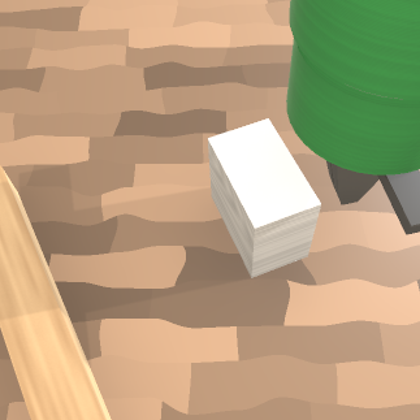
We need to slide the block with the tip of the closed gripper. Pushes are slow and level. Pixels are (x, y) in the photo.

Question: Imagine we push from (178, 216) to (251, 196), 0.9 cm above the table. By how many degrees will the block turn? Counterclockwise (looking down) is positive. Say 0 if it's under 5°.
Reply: -30
